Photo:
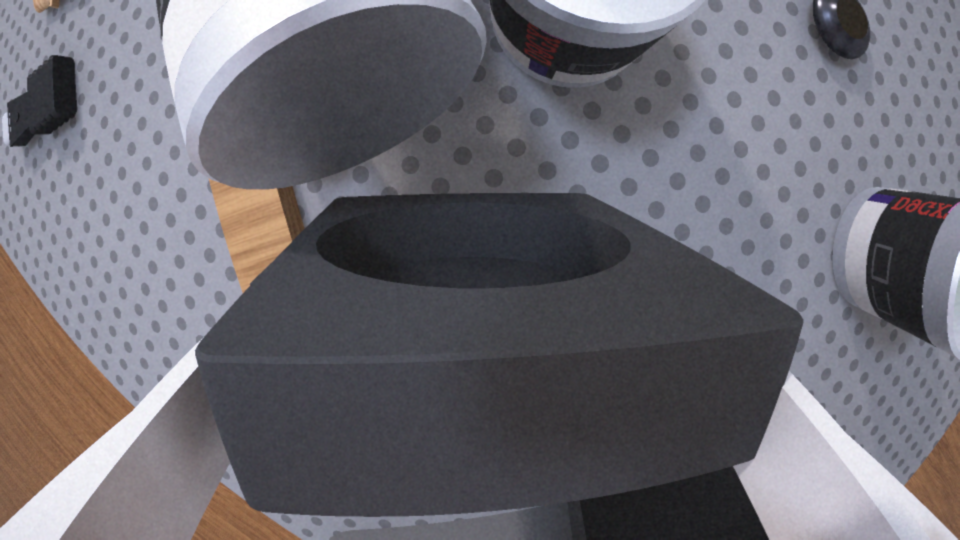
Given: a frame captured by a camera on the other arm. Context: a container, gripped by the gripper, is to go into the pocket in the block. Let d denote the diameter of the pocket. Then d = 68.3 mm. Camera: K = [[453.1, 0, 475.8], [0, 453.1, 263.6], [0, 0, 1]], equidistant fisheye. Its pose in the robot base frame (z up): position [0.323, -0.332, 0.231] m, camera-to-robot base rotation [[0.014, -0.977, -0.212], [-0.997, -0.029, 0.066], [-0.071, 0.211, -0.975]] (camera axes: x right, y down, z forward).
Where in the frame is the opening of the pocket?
[473, 231]
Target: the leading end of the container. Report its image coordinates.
[346, 112]
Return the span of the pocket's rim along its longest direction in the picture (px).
314 px
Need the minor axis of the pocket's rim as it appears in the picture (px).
85 px
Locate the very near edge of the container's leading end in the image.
[283, 40]
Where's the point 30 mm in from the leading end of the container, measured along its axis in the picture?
[302, 12]
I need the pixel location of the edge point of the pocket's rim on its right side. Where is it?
[615, 228]
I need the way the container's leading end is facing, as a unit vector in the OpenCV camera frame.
[0.44, 0.90, -0.05]
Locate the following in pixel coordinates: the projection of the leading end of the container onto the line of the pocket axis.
[474, 110]
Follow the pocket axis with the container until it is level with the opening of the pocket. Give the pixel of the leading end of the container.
[352, 237]
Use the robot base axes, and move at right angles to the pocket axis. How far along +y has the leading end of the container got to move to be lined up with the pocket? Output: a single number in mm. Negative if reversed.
-25.4
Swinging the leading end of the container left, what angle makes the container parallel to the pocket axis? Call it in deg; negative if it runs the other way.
23
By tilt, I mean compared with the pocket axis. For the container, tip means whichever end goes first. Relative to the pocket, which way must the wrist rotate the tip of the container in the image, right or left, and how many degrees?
Left, 23 degrees
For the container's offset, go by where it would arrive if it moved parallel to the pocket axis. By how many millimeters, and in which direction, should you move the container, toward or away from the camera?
1.8 mm away from the camera
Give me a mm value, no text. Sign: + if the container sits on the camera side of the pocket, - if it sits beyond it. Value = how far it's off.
1.8
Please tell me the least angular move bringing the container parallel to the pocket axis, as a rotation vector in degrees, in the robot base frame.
[3, -18, -28]
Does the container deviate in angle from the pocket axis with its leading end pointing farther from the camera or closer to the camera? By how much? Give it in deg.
closer, 25 deg
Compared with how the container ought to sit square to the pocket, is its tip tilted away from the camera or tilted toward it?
Toward it
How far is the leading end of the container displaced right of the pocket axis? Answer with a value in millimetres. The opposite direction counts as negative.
-26.4
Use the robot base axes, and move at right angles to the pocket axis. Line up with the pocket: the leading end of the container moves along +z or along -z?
-z
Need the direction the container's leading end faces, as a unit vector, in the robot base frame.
[-0.86, -0.47, 0.21]
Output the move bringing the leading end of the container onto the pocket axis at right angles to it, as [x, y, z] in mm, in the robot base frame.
[0.8, -25.4, -7.3]
